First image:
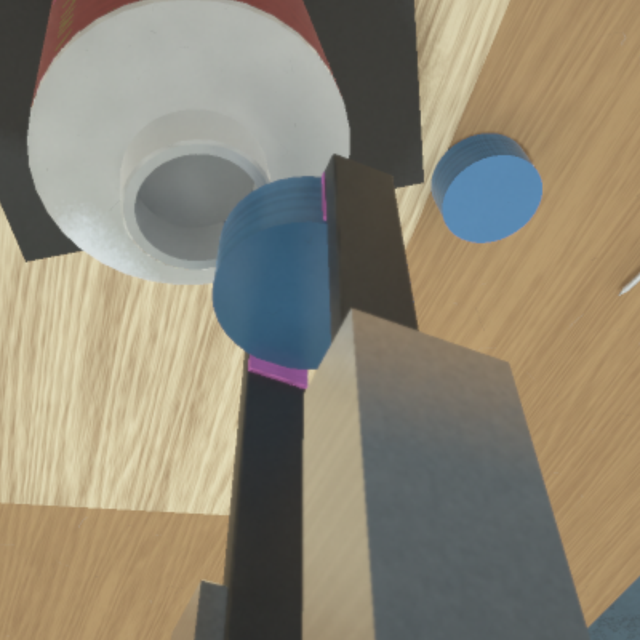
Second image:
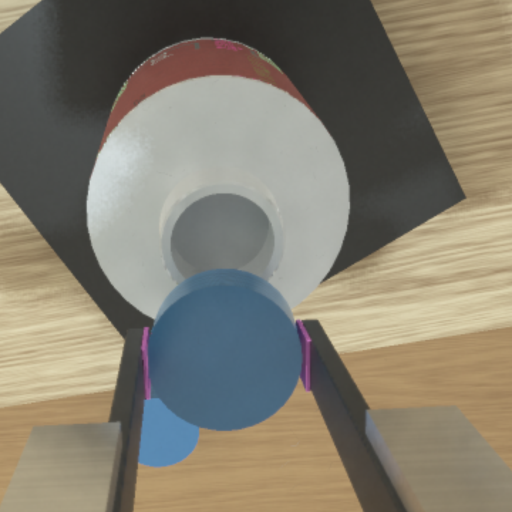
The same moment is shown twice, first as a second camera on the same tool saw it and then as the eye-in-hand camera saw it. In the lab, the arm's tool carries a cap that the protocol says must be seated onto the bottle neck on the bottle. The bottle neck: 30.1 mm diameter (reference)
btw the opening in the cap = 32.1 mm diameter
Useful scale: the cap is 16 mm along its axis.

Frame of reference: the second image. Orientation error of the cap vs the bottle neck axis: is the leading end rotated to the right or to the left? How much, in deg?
Right, 3 deg
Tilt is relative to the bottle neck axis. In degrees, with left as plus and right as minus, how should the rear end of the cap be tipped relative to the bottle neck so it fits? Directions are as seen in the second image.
-3°
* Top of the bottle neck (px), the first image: x=198, y=209
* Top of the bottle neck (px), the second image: x=222, y=244
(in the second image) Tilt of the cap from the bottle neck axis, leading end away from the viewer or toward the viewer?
Away
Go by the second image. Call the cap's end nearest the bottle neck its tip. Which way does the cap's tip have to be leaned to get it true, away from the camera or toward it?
Toward
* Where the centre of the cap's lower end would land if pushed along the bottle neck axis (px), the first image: x=304, y=239
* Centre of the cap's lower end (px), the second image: x=224, y=338
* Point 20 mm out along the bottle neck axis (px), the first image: x=204, y=270
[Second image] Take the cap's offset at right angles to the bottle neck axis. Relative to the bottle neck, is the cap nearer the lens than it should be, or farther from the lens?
Farther
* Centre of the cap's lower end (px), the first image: x=307, y=251
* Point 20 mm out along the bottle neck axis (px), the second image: x=227, y=277
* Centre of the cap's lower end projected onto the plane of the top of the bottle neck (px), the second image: x=223, y=330
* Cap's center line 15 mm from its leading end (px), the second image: x=223, y=359
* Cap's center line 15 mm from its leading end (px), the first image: x=306, y=298
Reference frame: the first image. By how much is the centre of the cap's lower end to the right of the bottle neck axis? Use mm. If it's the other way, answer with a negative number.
20
